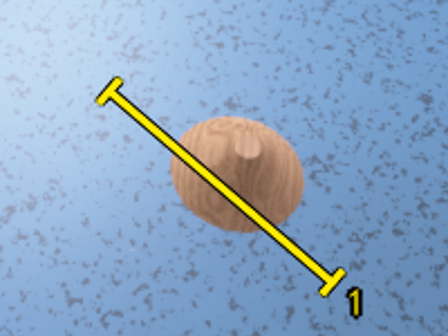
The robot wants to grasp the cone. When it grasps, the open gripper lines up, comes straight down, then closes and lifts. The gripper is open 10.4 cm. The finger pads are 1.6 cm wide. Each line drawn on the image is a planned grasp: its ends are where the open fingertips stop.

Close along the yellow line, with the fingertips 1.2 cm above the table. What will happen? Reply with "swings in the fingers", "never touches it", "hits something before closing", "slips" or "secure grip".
slips
